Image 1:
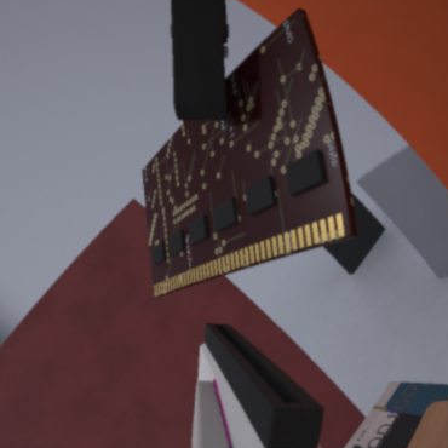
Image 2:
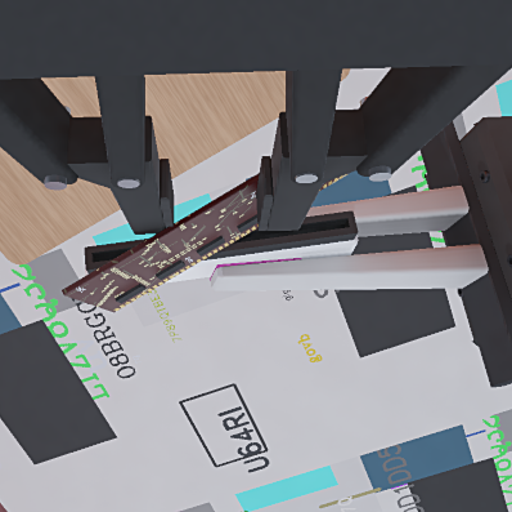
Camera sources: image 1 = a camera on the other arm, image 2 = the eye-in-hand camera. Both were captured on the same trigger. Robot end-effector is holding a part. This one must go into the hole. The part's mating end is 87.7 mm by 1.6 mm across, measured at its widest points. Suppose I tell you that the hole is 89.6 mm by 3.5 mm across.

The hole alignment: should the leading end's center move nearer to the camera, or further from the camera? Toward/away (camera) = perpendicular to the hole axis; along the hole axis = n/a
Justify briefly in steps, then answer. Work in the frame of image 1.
Image 1: leading end at (219, 276), hole at (241, 348)
Image 2: leading end at (231, 240), hole at (221, 240)
Let g be the gap along the axis, d the offset away from image 1's camera, and s the offset to the right in image 1
s ≈ -6.4 mm
In image 1 it looks 16.6 mm out along the axis: 0.99 g + 0.17 d + 0.01 s = 16.6
In image 2 it looks 3.4 mm across the axis (right is positive): -1.0 d + 0.01 s = 3.4
Solving: g = 17.4 mm, d = -3.5 mm
=> Further
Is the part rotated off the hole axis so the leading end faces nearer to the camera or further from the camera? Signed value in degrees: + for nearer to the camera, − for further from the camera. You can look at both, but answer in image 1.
8
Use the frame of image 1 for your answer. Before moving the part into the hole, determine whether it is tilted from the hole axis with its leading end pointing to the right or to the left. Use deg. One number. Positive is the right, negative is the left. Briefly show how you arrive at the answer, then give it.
Leading end at (219, 276)
30 mm back along its center line: (206, 159)
If it were straight, that would be at (223, 153)
The difference has a component of 18.2 px to the left
At about 4.18 px/mm, that's 18.2 / 4.18 = 4.4 mm
Its rear end leans asin(4.4 / 30) = 8° that way, so its leading end points to the right
=> 8
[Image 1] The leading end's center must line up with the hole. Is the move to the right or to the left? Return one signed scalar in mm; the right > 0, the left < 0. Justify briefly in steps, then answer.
Leading end at (219, 276), hole at (241, 348)
Gap along the axis ≈ 17.5 mm
Pushed straight in, it lands at (215, 348)
Its miss has a component of 25.9 px to the left
Scale that way ≈ 4.06 px/mm
Offset = 25.9 / 4.06 = 6.4 mm
=> 6.4
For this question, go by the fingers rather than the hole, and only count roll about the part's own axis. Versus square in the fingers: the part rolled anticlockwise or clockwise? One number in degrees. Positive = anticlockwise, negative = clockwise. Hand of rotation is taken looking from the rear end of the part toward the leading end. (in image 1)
28
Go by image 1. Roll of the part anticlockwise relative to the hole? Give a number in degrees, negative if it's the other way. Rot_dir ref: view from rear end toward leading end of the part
21
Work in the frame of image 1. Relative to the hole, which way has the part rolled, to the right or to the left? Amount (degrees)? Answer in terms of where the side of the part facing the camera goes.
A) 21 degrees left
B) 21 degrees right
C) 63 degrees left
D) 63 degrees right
B
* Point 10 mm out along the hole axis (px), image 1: (244, 308)
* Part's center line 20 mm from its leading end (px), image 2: (223, 226)
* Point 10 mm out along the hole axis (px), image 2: (221, 229)
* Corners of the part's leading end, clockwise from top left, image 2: (117, 305), (343, 171), (346, 175), (120, 309)
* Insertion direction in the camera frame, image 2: [0.03, 0.41, 0.91]
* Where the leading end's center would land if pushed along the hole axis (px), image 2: (230, 257)
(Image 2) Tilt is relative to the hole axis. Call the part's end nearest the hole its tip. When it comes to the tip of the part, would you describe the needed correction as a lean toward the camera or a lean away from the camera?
Toward
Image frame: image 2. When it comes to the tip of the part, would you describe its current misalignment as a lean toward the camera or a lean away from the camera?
Away
